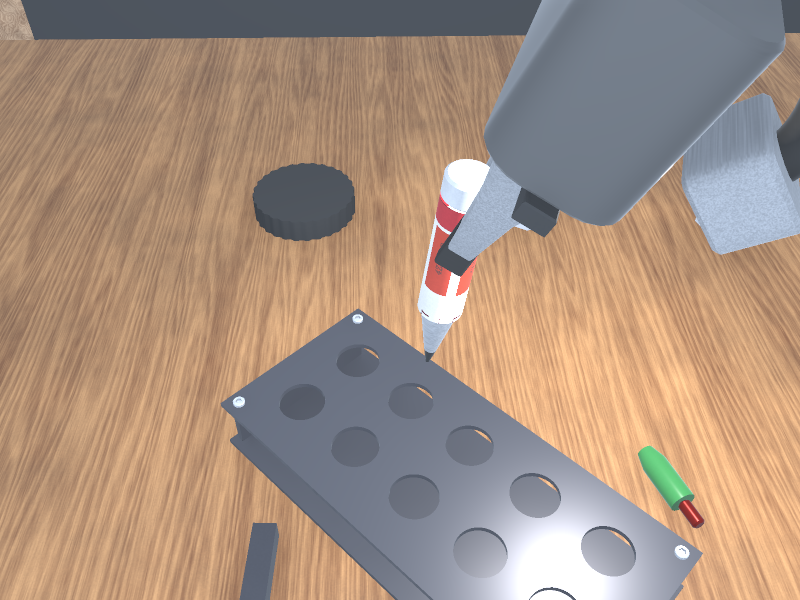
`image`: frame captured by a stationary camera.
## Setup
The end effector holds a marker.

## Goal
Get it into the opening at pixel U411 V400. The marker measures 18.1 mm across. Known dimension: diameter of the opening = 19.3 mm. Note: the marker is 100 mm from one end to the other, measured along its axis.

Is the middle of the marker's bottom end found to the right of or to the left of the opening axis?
right
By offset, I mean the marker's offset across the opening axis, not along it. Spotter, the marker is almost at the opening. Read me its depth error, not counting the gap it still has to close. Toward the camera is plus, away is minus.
-17 mm
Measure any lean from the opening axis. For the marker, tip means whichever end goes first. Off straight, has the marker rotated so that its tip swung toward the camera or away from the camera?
Away from the camera
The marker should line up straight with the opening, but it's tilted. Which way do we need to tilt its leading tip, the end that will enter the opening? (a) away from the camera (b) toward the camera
b
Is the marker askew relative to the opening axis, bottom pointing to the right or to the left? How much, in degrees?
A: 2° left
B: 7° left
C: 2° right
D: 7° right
B
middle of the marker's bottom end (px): (427, 360)
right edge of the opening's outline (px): (433, 401)
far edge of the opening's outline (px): (411, 382)
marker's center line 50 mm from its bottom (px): (446, 279)
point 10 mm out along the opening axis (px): (411, 385)
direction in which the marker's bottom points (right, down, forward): [-0.12, 0.68, 0.72]
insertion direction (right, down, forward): [-0.01, 0.72, 0.69]
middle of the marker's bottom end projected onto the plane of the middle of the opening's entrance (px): (426, 370)
